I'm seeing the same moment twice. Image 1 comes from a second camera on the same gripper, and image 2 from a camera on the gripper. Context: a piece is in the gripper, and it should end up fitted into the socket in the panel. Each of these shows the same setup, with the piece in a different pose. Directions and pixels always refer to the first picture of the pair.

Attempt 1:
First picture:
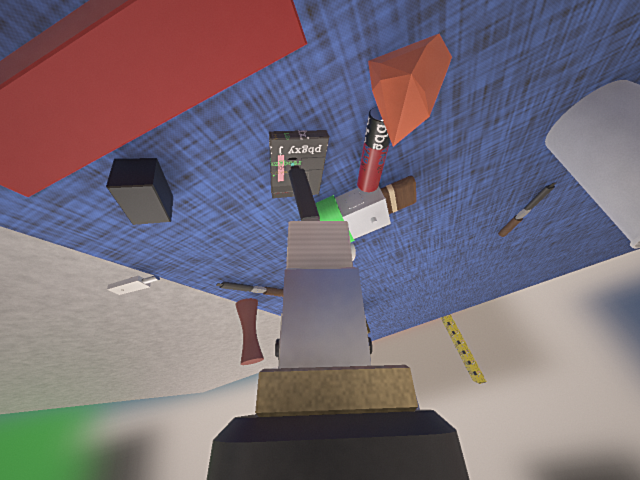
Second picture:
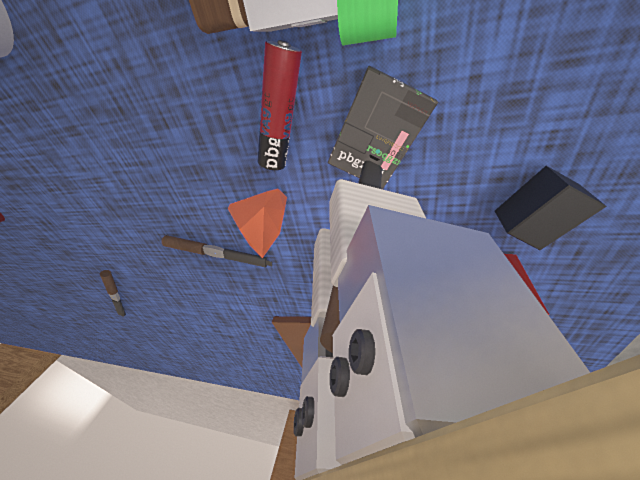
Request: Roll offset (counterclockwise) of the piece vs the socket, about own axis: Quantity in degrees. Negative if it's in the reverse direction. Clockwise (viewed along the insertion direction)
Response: 0
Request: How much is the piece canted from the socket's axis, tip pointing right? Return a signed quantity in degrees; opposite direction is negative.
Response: 0
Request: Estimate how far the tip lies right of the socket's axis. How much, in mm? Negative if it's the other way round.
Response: 0
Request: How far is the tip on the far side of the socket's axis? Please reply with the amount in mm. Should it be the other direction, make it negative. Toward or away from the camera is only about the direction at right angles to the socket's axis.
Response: 0
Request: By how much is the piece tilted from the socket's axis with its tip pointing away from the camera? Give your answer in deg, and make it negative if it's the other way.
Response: 0
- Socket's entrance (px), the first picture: (292, 158)
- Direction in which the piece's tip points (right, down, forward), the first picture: [-0.25, -0.81, 0.53]
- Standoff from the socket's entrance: 6 mm

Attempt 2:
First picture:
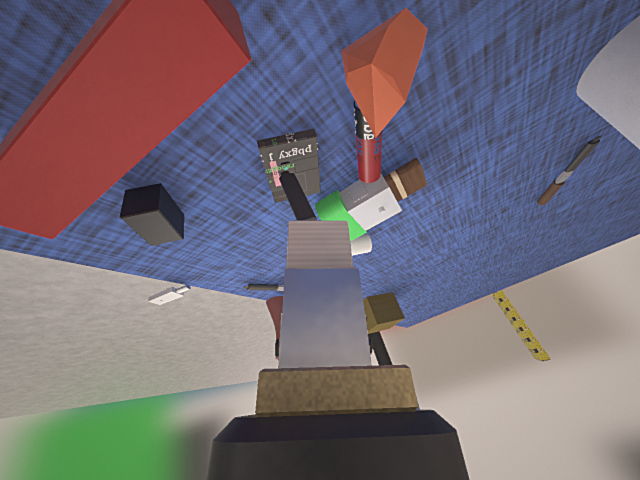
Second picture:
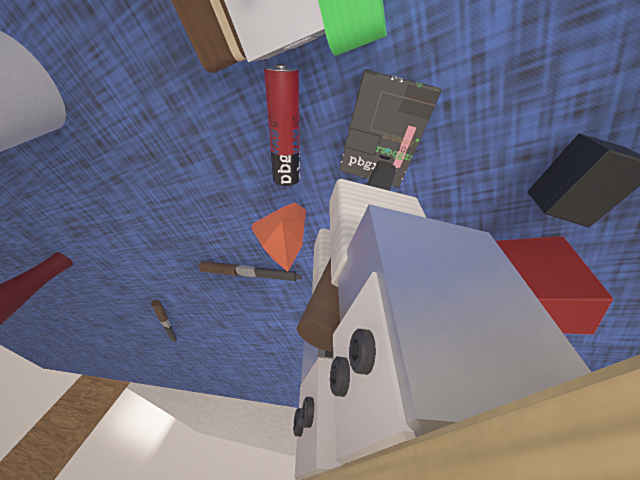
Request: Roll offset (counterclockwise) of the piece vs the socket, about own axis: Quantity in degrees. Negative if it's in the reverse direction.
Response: -5
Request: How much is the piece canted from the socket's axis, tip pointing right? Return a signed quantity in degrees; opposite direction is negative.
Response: -6
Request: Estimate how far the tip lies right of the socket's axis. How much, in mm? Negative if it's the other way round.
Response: -2
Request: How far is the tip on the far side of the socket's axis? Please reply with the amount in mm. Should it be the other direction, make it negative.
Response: 0
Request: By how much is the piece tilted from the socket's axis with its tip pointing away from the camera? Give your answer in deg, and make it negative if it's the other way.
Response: 1
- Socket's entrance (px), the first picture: (285, 162)
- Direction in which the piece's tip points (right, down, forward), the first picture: [-0.36, -0.76, 0.53]
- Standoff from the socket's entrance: 6 mm
